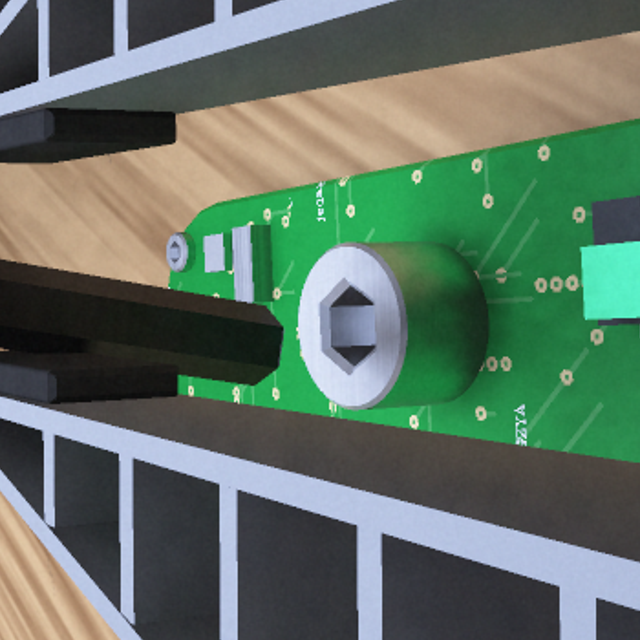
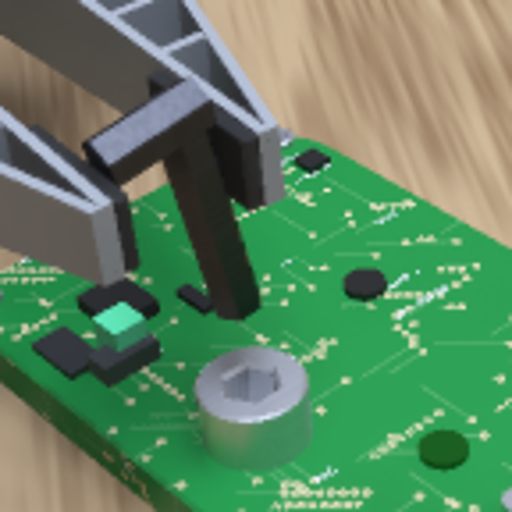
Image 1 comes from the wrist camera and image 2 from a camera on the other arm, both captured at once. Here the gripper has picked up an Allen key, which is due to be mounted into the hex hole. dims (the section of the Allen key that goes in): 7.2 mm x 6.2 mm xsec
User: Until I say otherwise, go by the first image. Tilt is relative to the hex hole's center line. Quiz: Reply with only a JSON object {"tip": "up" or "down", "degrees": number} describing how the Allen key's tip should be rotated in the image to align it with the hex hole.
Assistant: {"tip": "up", "degrees": 10}

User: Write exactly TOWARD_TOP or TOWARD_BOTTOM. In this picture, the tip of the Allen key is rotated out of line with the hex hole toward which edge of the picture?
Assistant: TOWARD_BOTTOM

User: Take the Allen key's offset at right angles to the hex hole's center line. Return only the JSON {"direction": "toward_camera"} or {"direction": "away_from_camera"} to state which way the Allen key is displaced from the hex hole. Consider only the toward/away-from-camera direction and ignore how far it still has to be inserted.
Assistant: {"direction": "toward_camera"}

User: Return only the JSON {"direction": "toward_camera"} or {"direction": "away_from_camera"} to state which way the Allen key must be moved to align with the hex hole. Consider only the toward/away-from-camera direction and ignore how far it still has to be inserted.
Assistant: {"direction": "away_from_camera"}

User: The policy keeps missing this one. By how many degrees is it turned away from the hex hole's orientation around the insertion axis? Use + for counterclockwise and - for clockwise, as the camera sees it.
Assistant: -4°

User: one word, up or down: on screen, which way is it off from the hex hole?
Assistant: down

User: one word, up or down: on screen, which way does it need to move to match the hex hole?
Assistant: up

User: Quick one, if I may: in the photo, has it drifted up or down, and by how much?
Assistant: Down, 1 mm
